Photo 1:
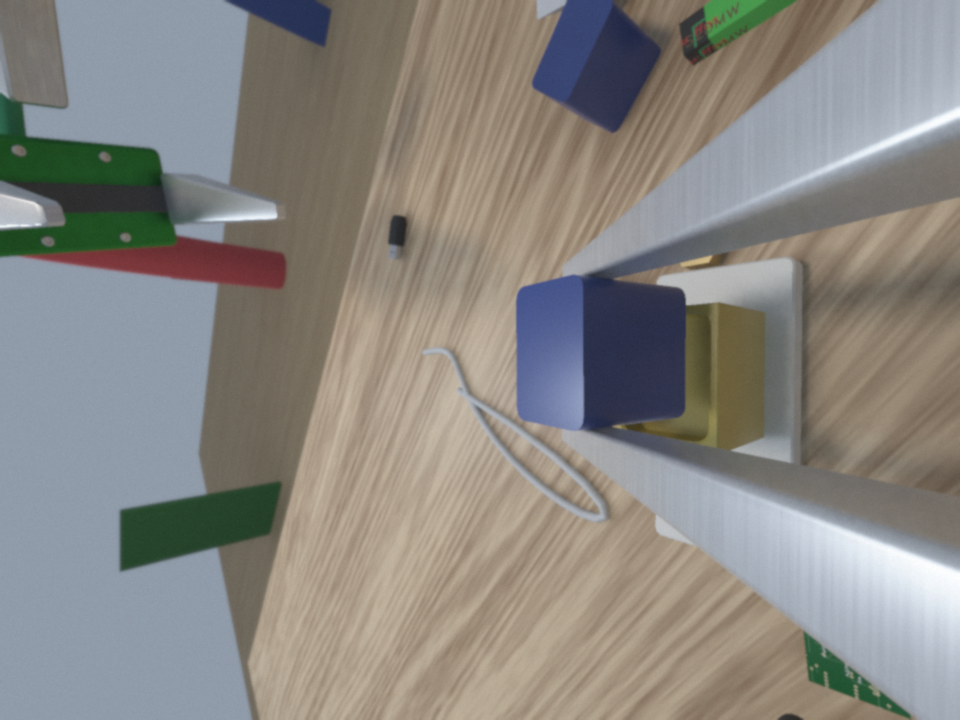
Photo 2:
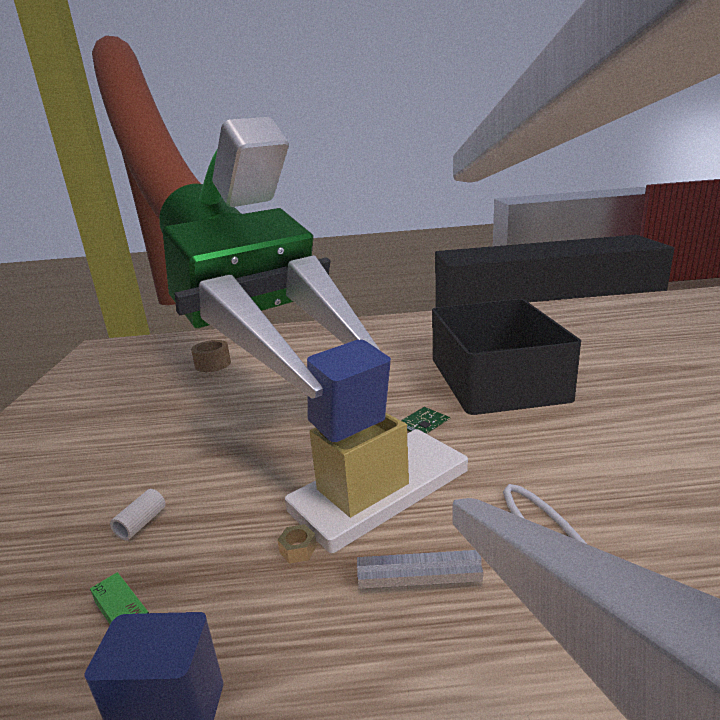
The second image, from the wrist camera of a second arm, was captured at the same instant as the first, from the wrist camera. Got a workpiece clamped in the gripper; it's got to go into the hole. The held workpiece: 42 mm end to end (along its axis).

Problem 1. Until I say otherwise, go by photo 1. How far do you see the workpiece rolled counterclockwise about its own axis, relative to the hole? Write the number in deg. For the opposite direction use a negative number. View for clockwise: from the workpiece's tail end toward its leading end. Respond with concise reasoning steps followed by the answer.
Across its leading end, its midline runs from (645, 414) to (645, 291)
Matched to the hole, that would run from (645, 414) to (645, 291)
So it's rolled about 0°
Final answer: 0

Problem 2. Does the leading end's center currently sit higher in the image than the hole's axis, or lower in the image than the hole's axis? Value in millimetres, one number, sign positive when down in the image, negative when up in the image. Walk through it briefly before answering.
Leading end at (645, 353), hole at (661, 377)
Gap along the axis ≈ 10.1 mm
Pushed straight in, it lands at (660, 353)
Its miss has a component of 23.8 px up in the image
Scale that way ≈ 2.88 px/mm
Offset = 23.8 / 2.88 = 8.3 mm
Final answer: -8.3

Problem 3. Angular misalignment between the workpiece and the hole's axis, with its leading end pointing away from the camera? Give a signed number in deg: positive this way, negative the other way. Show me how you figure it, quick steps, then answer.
If it were straight, the workpiece would be seen about 28° from end-on
It's seen about 39° from end-on
Its tail end leans 39 - 28 = 11° farther from the camera, so its leading end points closer to the camera
Final answer: -11

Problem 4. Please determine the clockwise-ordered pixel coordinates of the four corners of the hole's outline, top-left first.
(622, 319), (708, 312), (707, 444), (621, 431)

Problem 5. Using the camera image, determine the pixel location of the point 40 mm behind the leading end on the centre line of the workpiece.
(551, 353)

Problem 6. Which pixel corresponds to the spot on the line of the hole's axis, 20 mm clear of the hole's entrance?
(631, 378)

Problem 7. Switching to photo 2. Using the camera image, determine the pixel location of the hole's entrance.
(357, 426)

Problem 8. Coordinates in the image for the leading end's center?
(346, 417)

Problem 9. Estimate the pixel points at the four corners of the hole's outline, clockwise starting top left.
(316, 429), (368, 406), (399, 423), (345, 450)

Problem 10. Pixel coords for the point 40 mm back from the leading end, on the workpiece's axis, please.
(349, 361)

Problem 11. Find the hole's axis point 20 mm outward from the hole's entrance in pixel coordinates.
(355, 398)

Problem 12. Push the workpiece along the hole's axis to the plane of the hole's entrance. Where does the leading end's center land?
(347, 432)

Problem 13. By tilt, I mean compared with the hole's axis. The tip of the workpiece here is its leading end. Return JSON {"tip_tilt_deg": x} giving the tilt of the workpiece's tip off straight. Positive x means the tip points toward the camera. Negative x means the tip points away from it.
{"tip_tilt_deg": -8}
